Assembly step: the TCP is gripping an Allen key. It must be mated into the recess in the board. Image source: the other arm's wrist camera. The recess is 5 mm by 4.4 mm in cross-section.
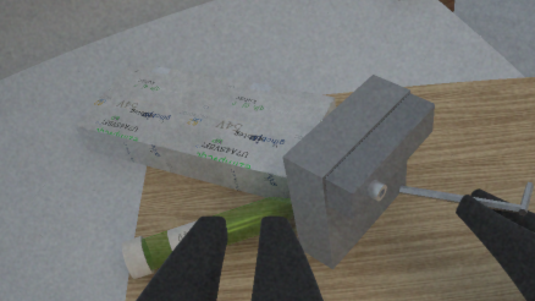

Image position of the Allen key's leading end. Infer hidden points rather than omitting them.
x=400, y=189
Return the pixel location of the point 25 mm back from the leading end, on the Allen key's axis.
x=449, y=197
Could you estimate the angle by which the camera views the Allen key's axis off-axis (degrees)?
73
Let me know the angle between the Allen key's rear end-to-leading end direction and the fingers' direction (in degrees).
25
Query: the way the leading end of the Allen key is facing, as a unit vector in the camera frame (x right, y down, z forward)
[-0.89, -0.16, 0.42]
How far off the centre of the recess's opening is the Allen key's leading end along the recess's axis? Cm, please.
0.46 cm
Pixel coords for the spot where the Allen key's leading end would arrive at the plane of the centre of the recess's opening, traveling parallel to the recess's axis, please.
x=392, y=185
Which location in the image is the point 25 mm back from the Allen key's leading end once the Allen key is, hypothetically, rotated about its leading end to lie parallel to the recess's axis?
x=444, y=212
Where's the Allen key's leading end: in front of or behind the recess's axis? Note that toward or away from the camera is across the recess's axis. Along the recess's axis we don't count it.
Behind
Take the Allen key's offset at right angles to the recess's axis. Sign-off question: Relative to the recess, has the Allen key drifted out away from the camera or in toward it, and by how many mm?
Out away from the camera, 7.7 mm
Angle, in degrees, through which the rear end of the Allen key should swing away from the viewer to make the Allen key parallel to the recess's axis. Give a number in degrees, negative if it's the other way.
-1
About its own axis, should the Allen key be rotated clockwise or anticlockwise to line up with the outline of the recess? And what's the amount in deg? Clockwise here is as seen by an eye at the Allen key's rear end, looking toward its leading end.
Hard to tell from this view: somewhere between 17° clockwise and 50° anticlockwise. A closer look or another angle would help.
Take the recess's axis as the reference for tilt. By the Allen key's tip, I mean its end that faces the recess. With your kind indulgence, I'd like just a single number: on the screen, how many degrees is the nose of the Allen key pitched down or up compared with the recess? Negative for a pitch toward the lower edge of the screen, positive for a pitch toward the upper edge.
-17°
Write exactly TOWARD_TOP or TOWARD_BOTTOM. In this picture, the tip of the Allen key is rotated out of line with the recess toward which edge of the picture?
TOWARD_BOTTOM
